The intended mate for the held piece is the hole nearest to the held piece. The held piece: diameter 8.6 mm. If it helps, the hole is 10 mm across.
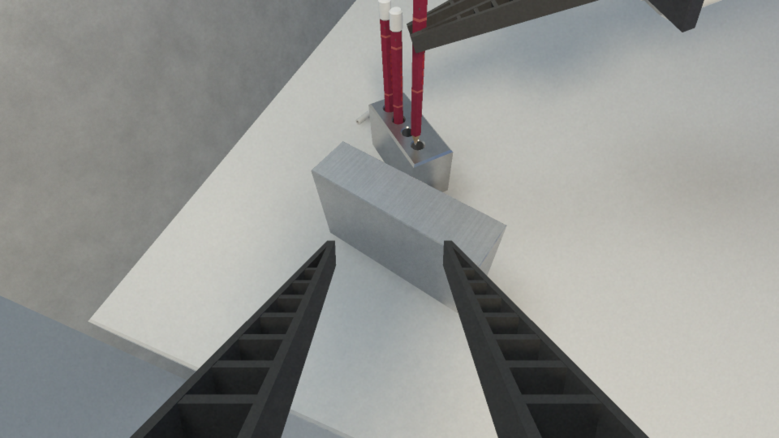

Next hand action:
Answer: Swing the held piece's tail end 5 degrees away from the camera, pivoting on its leading end. Shift the held piece 1.8 mm right. Then guide it straight in.
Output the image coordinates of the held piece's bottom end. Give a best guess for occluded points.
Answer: (415, 144)
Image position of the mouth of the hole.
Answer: (417, 144)
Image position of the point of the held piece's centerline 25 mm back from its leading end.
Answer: (416, 122)
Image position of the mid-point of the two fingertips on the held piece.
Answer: (411, 38)
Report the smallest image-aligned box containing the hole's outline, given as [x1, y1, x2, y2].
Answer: [411, 140, 424, 149]
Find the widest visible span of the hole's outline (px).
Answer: 13
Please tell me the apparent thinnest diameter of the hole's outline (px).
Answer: 9
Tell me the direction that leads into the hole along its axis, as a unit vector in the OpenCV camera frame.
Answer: [0.04, 0.56, 0.83]
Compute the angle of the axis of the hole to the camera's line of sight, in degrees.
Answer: 45
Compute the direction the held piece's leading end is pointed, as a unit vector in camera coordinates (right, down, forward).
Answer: [0.04, 0.48, 0.88]
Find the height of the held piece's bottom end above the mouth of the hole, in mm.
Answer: 0.2
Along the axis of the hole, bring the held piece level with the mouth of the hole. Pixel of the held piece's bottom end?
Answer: (415, 145)
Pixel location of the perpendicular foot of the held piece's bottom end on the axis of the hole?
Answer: (417, 144)
